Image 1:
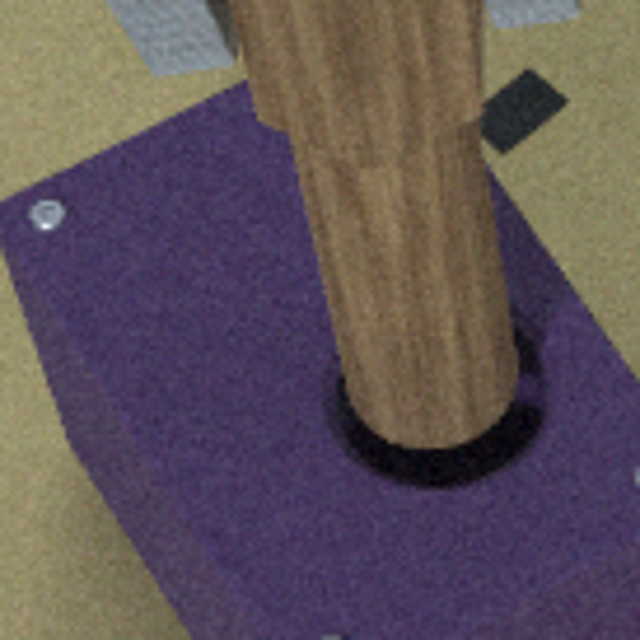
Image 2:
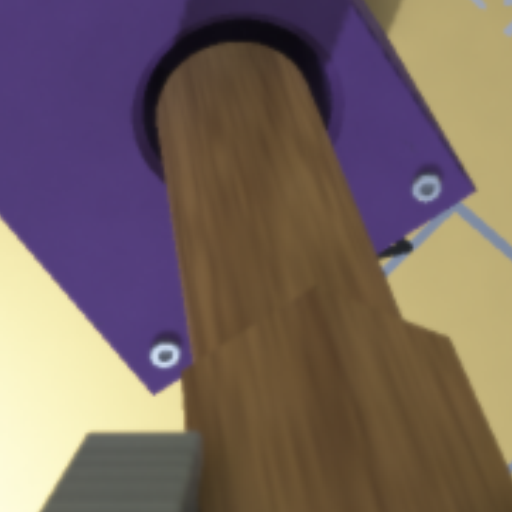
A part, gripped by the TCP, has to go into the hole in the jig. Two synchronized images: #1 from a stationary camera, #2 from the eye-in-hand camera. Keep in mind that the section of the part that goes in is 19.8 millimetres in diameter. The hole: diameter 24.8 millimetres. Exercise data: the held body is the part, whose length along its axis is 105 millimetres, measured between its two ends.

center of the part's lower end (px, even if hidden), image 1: (434, 382)
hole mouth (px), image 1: (441, 387)
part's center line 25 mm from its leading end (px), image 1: (412, 270)
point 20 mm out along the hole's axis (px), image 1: (424, 300)
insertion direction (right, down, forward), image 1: [-0.07, 0.47, 0.88]
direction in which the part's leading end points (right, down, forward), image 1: [-0.07, 0.48, 0.88]
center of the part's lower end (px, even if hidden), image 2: (233, 108)
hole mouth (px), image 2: (239, 112)
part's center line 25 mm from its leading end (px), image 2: (258, 198)
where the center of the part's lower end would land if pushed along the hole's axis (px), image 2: (233, 108)
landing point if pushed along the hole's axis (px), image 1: (434, 382)

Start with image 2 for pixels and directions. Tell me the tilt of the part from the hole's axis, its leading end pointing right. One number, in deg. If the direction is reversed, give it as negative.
0
